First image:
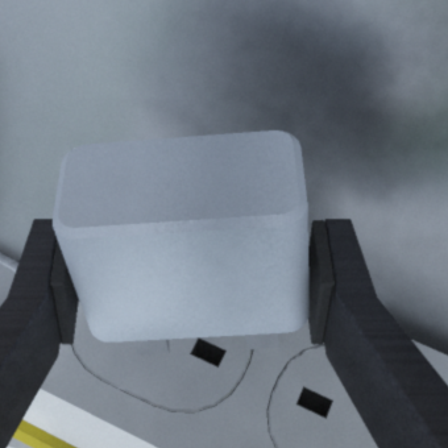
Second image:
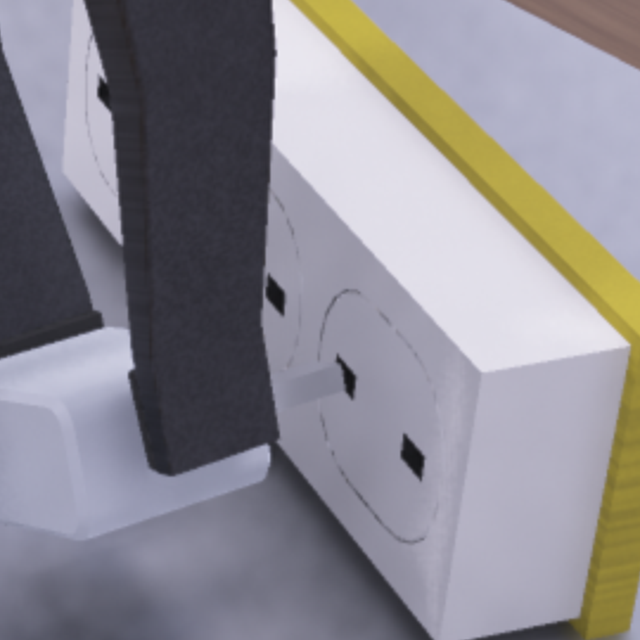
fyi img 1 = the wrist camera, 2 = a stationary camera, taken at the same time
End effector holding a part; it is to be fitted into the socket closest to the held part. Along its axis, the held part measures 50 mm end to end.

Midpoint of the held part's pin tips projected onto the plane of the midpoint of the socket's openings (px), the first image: [204, 364]
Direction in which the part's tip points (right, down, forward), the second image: [0.87, -0.28, 0.40]
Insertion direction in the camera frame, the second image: [0.95, -0.18, 0.24]
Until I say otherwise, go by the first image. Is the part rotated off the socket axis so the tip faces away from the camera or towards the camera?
Towards
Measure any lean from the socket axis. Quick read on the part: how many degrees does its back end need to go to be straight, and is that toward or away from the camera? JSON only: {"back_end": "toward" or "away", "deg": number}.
{"back_end": "toward", "deg": 3.1}
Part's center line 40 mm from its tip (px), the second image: [59, 440]
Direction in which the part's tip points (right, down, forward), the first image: [0.11, 0.70, 0.71]
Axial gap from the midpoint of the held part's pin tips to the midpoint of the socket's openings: 9.6 mm
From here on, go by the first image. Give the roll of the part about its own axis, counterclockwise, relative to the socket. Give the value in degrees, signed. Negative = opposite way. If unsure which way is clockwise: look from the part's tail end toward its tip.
25.1
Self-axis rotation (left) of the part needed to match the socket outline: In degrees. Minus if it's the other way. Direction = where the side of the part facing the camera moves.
25.1
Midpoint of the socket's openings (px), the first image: [162, 330]
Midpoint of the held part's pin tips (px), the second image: [286, 369]
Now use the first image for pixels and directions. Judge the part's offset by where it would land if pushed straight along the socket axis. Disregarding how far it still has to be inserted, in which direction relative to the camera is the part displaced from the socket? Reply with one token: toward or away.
toward
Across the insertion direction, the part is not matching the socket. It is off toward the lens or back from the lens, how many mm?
Toward the lens, 6.4 mm.
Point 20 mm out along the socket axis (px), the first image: [167, 282]
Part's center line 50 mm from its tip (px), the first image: [178, 177]
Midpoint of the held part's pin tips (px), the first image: [208, 343]
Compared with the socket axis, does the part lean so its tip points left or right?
Right
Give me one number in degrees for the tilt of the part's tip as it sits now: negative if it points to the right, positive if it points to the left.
-11.1°
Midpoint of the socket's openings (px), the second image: [378, 416]
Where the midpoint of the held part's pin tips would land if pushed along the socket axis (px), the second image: [346, 358]
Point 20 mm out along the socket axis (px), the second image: [252, 439]
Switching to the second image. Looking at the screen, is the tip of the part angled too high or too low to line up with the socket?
Too high
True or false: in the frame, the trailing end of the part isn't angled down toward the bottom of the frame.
False
